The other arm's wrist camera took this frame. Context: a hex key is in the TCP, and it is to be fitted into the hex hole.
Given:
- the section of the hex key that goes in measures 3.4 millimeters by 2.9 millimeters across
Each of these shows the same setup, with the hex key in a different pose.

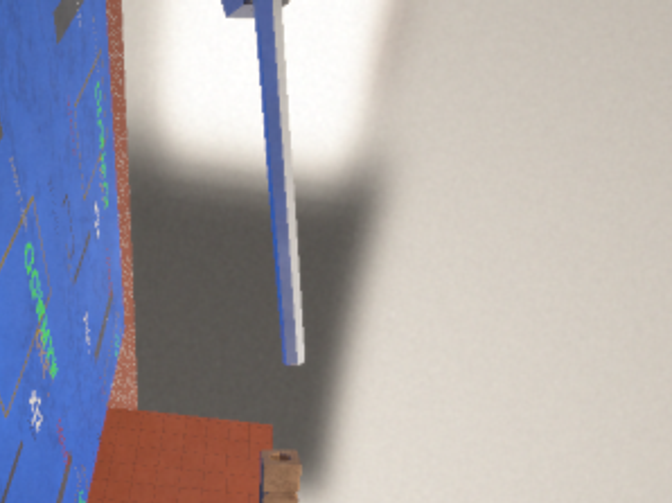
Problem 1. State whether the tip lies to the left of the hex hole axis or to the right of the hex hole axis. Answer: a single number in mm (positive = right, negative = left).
+1.2
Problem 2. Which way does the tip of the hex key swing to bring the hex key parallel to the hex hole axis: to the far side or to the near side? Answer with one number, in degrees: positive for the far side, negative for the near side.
-2
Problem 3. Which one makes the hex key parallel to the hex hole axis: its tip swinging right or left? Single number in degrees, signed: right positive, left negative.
-8
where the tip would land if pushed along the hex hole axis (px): (287, 460)

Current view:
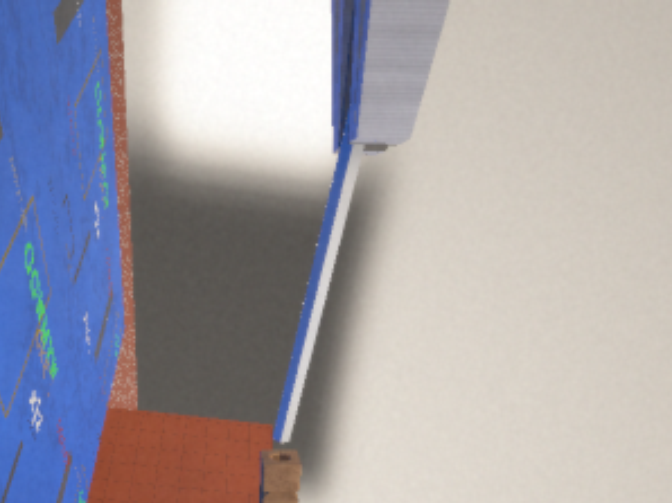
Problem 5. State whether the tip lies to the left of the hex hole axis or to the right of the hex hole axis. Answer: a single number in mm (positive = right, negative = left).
-0.2
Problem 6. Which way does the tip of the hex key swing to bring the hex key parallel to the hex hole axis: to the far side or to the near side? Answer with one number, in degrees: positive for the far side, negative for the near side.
-4
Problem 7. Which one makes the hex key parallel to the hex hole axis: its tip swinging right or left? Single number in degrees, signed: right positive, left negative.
+10
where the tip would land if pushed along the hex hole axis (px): (279, 453)

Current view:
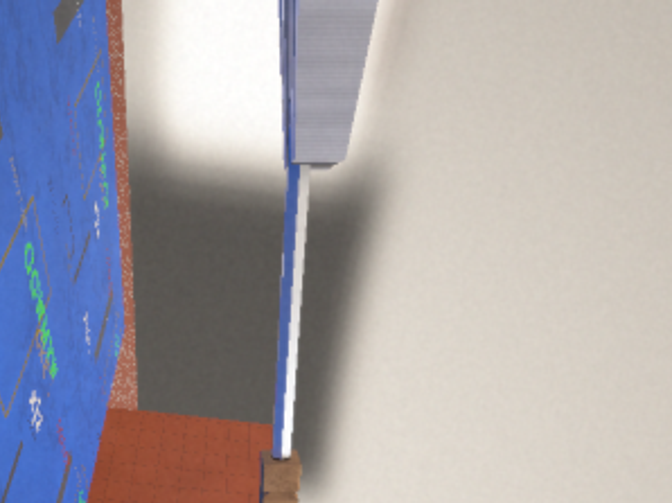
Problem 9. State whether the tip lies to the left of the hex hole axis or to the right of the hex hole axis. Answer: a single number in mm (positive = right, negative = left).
0.0
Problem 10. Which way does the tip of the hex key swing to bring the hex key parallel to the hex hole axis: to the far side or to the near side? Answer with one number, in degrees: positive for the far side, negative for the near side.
0
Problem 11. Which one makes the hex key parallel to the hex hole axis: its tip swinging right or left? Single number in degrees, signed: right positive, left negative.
0
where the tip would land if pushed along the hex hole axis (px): (280, 457)

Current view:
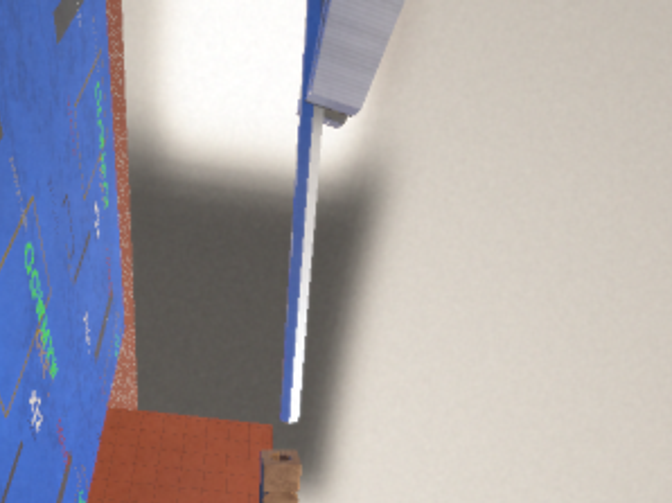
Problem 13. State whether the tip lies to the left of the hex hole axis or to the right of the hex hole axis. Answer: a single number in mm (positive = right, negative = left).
+1.0
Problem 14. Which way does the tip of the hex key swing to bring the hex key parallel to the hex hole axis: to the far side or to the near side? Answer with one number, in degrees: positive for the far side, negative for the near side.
-4
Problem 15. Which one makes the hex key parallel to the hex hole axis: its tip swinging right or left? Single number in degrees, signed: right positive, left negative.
0
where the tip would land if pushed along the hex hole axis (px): (286, 450)

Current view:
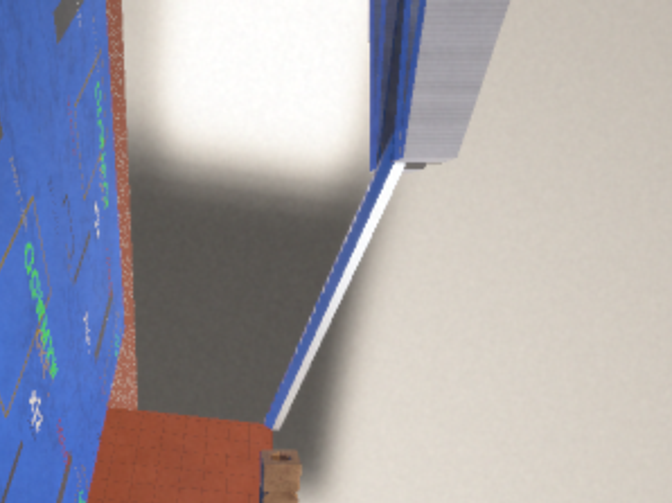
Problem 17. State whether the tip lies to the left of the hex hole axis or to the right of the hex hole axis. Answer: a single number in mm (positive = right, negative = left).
-1.9
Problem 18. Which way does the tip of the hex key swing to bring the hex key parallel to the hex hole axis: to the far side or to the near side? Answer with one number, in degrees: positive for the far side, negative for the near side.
-10
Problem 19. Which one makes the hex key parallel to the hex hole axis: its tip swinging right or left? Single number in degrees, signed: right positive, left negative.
+20
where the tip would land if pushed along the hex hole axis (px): (270, 444)

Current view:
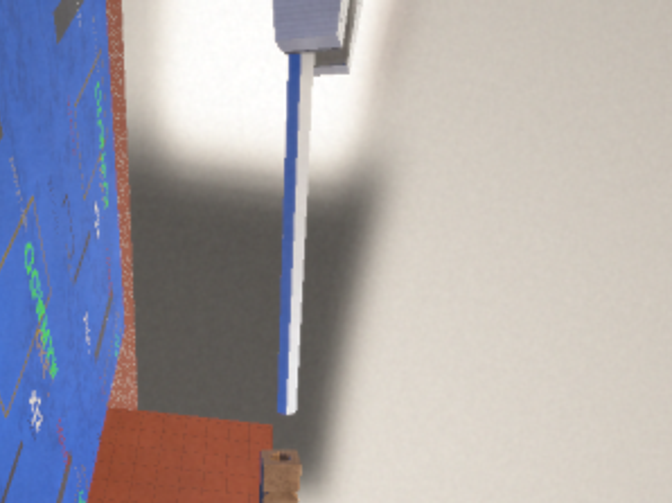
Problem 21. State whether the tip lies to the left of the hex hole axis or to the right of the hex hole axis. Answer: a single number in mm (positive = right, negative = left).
+0.5
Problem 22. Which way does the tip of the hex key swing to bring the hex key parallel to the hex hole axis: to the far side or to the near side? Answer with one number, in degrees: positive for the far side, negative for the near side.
-7
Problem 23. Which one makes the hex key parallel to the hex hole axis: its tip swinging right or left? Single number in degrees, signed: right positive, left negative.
-1
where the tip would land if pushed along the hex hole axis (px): (283, 463)

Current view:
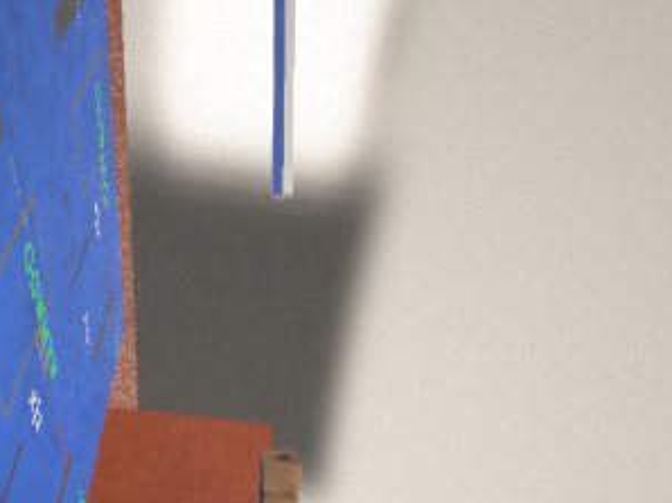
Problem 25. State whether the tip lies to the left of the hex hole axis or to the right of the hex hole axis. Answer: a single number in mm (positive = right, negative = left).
-2.1
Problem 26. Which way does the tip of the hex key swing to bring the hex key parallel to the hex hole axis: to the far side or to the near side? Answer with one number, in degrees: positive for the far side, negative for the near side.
+12
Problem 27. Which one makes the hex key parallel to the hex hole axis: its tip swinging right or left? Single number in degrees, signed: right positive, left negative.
-3
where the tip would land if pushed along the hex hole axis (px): (270, 440)

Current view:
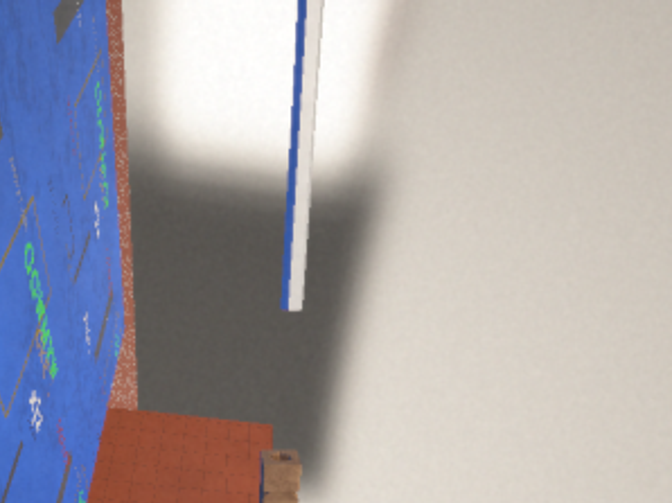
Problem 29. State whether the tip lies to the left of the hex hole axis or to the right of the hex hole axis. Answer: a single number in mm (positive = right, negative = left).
+0.2
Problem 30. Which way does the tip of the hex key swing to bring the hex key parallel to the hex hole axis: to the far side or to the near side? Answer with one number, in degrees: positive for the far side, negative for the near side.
0
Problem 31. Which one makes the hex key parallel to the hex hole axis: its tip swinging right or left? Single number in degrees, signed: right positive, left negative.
0
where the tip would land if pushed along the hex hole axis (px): (282, 454)
